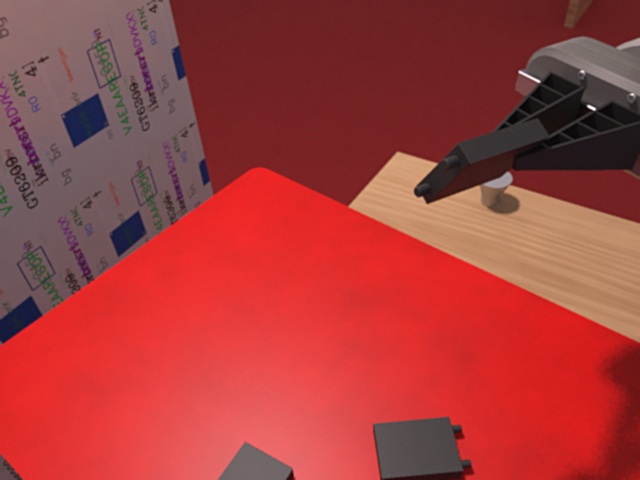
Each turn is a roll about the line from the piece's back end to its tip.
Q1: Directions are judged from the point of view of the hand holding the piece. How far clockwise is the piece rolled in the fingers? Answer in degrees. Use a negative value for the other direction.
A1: -30
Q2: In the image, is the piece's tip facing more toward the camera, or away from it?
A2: Toward
